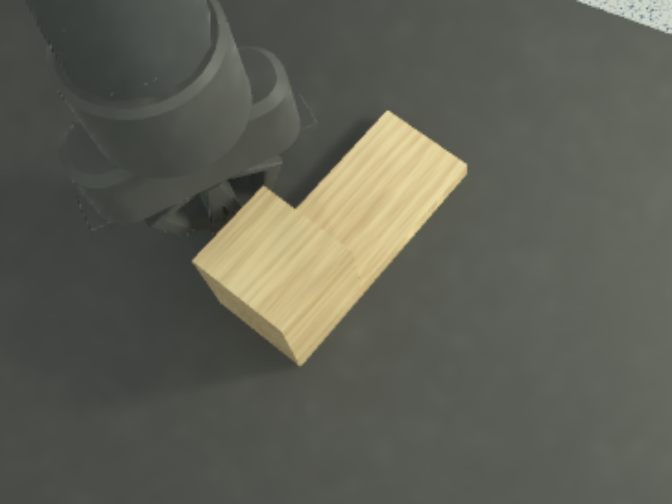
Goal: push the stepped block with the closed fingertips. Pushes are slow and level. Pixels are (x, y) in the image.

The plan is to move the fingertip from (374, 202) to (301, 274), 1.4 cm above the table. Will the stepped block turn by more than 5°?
No
